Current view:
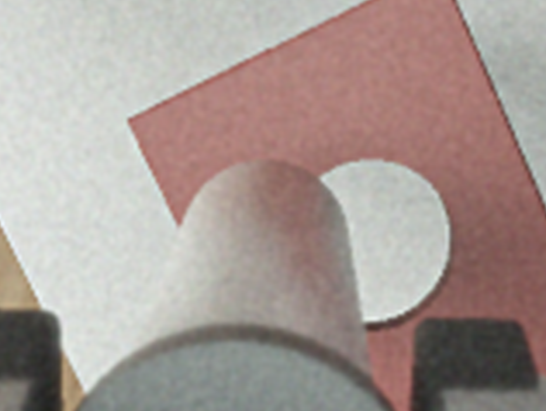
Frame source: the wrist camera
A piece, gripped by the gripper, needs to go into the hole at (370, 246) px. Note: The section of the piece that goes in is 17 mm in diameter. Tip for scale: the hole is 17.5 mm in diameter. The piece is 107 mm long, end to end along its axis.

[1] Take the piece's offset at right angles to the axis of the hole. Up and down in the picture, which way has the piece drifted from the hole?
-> Up
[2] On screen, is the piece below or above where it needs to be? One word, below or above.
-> above
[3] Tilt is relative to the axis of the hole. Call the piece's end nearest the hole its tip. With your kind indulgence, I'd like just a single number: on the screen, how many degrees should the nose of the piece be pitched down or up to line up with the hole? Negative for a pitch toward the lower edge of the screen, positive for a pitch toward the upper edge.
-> -2°
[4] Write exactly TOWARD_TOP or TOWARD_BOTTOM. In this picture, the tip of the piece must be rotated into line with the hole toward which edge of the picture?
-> TOWARD_BOTTOM
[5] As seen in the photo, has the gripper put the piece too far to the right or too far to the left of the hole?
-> It has put it too far to the left.
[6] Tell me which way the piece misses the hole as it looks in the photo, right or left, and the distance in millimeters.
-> Left, 10.7 millimeters
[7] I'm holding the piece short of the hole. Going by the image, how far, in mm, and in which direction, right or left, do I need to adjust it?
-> 10.7 mm, right
